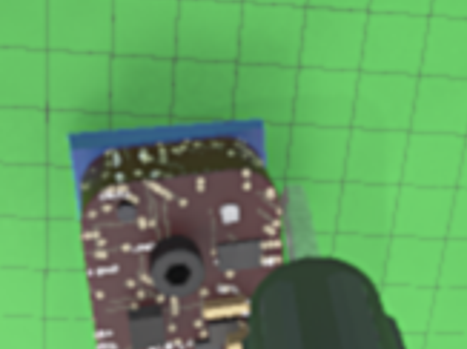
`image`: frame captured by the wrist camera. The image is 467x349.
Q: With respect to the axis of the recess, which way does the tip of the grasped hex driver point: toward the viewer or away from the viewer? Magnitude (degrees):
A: Away, 4.0°

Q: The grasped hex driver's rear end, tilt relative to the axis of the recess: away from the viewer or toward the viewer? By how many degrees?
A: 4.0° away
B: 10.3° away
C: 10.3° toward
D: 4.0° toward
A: D

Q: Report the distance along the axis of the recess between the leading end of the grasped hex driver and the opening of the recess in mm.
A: 9 mm

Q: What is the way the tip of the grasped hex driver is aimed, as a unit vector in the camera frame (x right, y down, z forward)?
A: [-0.02, -0.35, 0.94]

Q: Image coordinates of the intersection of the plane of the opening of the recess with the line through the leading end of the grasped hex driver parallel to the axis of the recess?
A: (284, 177)

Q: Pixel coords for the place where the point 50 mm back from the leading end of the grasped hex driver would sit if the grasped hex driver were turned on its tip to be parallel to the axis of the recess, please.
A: (358, 322)

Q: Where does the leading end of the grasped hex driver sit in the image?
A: (293, 194)

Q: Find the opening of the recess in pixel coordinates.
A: (178, 275)

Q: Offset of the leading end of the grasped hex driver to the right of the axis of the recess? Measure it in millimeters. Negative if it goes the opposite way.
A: 31

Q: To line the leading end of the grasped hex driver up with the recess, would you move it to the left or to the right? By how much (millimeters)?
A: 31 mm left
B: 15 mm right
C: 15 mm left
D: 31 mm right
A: A

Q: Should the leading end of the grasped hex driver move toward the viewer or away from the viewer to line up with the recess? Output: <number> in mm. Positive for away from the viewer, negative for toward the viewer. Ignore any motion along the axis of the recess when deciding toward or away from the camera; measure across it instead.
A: 16

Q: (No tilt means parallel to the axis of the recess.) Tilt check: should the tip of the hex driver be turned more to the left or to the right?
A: left

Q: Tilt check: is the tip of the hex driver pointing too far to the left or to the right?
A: right

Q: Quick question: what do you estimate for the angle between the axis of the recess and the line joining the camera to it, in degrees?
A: 31.4°

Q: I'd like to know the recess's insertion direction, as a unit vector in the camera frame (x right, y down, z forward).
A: [-0.17, -0.37, 0.91]

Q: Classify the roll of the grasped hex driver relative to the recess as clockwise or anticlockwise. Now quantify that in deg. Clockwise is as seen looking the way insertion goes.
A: Unclear from this view: probably between 8.0° clockwise and 23.0° anticlockwise. I'd look again from closer, or from another side.

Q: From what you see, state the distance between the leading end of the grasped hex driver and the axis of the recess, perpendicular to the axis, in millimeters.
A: 34 mm
